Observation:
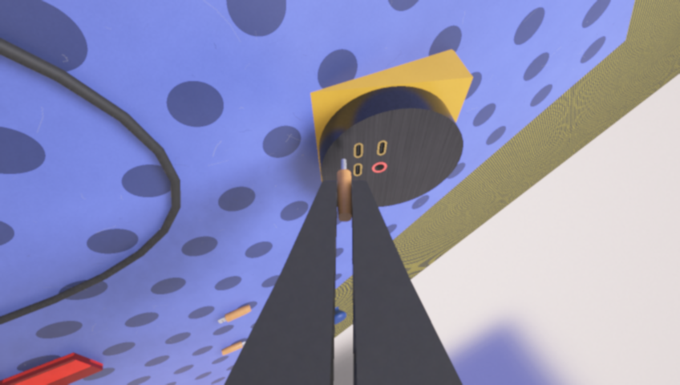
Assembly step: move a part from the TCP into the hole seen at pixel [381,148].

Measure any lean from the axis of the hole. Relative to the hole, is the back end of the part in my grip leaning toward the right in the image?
No

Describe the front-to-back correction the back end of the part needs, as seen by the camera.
Leaning toward the camera

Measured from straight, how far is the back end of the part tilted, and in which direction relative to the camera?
4°, away from the camera

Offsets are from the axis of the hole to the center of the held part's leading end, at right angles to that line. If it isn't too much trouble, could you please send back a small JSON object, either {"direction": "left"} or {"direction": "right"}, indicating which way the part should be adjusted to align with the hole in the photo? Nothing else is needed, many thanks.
{"direction": "right"}

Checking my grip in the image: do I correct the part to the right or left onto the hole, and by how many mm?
Right, 20.8 mm

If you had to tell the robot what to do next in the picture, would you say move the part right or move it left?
I'd say move it right.
